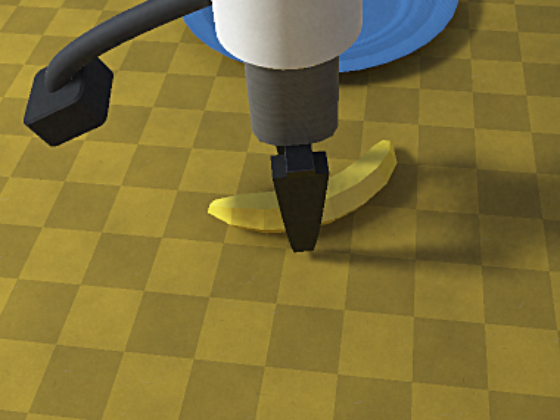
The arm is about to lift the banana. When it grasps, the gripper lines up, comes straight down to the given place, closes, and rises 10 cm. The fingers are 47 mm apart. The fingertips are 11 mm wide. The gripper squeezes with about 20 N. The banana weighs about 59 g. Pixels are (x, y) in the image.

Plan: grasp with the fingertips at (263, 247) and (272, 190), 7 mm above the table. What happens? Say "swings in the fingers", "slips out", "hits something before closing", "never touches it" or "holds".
holds
